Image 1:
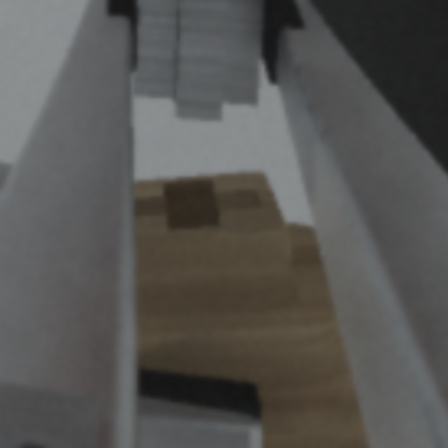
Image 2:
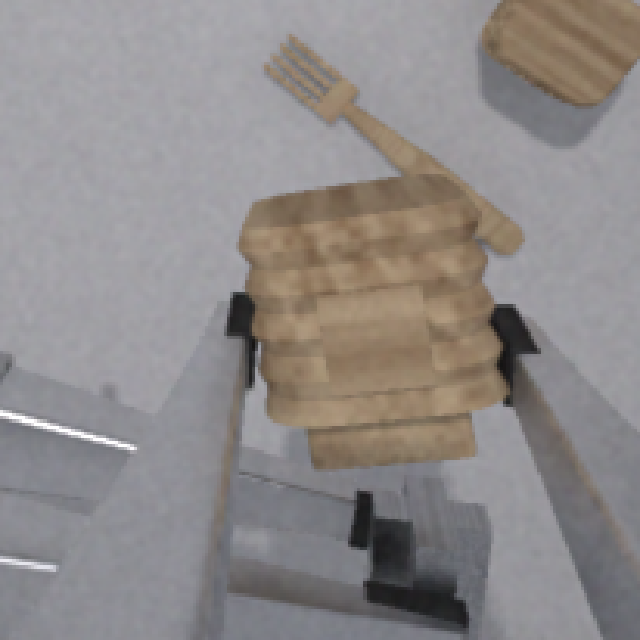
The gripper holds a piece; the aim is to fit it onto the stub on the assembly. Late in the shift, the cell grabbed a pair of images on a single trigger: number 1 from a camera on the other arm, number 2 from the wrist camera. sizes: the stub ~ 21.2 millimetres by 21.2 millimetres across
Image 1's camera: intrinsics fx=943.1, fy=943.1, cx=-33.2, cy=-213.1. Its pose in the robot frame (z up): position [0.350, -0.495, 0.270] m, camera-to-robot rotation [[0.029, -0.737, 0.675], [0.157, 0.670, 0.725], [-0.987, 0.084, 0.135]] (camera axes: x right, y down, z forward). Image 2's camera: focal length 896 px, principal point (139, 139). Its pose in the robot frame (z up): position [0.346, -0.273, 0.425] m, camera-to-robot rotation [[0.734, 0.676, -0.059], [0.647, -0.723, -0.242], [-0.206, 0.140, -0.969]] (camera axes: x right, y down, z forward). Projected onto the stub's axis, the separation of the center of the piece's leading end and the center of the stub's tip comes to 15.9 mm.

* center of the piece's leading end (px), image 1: (191, 203)
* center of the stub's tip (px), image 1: (193, 91)
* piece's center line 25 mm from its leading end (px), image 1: (214, 354)
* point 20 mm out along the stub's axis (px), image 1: (189, 194)
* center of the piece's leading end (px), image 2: (387, 433)
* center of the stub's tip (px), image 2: (430, 510)
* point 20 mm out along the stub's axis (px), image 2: (441, 417)
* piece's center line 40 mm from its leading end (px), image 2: (353, 224)
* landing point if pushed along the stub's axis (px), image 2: (380, 506)
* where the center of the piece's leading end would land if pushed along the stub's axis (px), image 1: (195, 116)

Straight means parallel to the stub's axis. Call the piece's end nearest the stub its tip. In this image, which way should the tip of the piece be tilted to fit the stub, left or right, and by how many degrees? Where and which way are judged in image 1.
Right, 11 degrees

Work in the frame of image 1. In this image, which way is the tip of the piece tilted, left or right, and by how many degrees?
Left, 11 degrees

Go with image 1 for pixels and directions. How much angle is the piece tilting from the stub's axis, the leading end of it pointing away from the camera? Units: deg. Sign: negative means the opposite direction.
12

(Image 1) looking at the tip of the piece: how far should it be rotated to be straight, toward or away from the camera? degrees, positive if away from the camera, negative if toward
-12°

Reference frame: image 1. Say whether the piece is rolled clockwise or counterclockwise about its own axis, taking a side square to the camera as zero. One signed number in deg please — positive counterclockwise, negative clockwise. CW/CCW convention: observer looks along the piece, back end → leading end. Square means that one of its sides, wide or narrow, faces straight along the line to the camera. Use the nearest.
0

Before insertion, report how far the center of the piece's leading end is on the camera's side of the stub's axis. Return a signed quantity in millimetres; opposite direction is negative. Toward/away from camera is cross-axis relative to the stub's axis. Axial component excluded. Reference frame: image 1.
9.4
